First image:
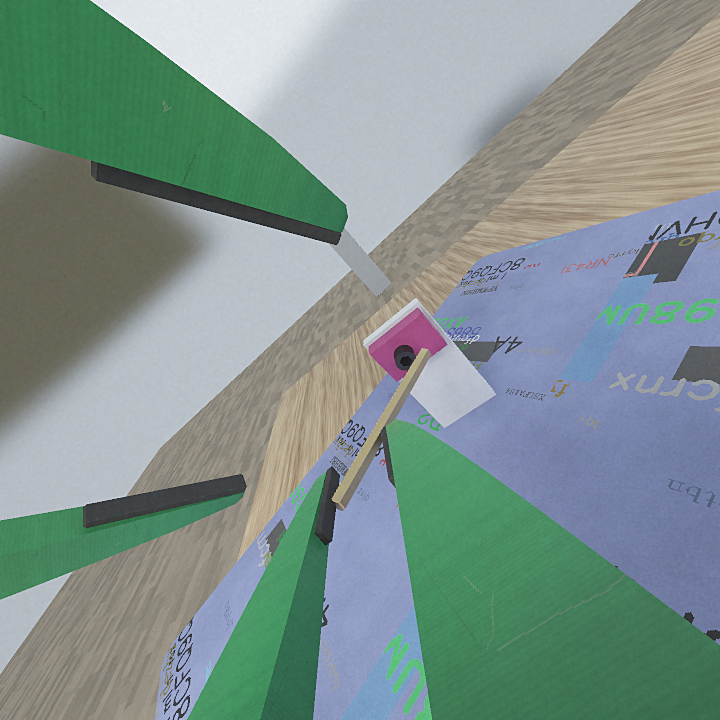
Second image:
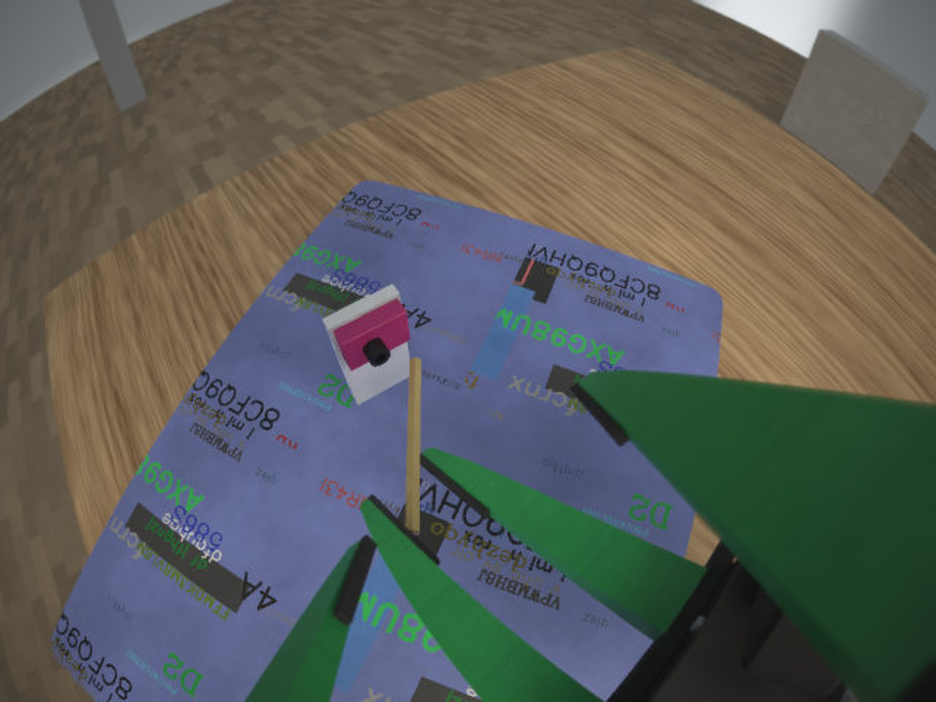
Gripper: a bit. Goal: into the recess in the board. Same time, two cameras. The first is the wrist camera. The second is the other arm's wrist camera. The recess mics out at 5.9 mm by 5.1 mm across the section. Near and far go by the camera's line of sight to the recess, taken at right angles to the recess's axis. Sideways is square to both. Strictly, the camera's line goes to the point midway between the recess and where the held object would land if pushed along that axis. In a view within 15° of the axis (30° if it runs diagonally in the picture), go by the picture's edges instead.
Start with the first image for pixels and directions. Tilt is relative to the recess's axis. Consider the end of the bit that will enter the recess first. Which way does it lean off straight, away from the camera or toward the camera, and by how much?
Toward the camera, 4.2°

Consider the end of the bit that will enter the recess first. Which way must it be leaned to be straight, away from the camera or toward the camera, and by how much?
Away from the camera, 4.2°

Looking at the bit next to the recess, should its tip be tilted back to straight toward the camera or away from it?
Its tip should be tilted back away from the camera.

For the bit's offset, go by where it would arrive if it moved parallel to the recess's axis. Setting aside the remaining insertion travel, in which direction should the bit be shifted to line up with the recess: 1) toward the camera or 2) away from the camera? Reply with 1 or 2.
2

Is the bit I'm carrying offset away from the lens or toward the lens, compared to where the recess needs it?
It's offset toward the lens.

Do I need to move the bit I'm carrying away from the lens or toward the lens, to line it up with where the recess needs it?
I need to move it away from the lens.

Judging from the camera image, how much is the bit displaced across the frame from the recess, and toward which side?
9 mm toward the right

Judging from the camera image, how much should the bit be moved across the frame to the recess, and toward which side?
9 mm toward the left

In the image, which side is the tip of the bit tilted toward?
Right

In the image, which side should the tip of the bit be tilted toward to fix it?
Left
